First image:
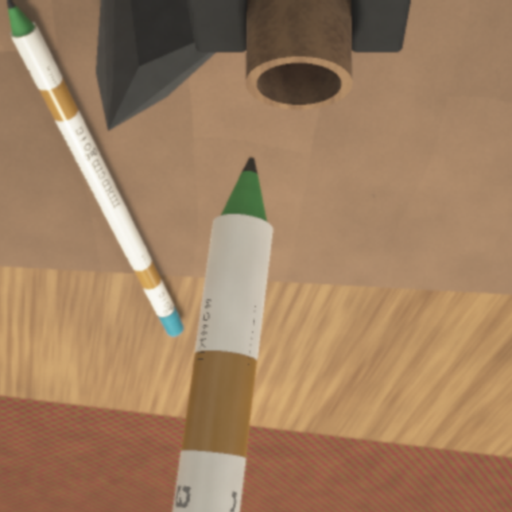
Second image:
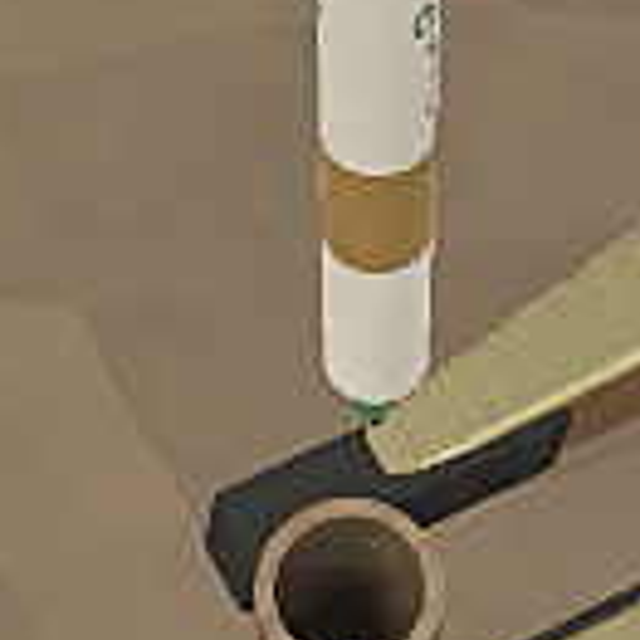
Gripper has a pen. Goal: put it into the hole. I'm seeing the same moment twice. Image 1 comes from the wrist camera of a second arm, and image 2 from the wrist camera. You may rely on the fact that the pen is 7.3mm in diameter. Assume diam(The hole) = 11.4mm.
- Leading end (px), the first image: (251, 158)
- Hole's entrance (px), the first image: (299, 84)
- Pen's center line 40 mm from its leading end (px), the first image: (209, 486)
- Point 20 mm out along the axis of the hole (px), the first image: (299, 228)
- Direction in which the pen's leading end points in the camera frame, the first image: [0.10, -0.96, 0.25]
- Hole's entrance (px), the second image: (350, 588)
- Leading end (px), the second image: (375, 422)
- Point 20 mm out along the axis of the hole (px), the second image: (350, 485)
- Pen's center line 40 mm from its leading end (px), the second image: (378, 94)
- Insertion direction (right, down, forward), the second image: [-0.02, 0.58, 0.82]
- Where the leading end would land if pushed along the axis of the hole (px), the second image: (373, 490)
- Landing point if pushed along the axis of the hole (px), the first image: (252, 63)

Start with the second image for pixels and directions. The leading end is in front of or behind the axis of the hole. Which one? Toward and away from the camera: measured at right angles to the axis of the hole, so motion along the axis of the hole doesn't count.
Behind

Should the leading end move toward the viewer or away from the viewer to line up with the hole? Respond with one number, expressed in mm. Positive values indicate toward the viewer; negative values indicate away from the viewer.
7.8

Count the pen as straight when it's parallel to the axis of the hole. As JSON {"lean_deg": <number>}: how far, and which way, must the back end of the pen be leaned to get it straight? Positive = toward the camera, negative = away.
{"lean_deg": 7}

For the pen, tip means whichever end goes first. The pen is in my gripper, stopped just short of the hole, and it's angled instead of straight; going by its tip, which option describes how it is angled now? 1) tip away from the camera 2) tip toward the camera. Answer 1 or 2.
2

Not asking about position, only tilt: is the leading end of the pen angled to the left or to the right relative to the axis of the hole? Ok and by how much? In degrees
0°
